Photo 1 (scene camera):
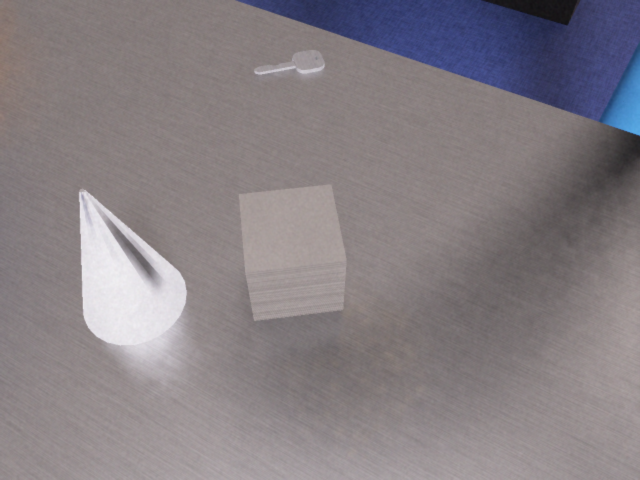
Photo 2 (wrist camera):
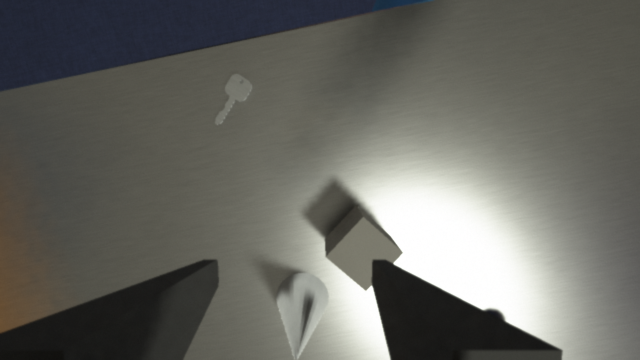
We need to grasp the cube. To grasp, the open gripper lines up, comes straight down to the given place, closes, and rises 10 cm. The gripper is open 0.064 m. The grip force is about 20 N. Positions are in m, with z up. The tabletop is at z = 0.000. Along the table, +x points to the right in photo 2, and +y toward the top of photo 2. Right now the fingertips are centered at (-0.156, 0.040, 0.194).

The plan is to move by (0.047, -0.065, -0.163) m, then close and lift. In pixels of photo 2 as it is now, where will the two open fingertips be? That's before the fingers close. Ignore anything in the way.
(324, 263) and (389, 263)

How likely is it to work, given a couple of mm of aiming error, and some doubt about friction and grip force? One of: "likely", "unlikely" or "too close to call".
unlikely

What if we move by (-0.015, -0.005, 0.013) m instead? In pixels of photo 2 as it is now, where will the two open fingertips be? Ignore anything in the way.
(167, 299) and (336, 299)

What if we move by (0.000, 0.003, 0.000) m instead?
(218, 265) and (372, 265)

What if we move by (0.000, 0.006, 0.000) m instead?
(217, 257) and (372, 257)
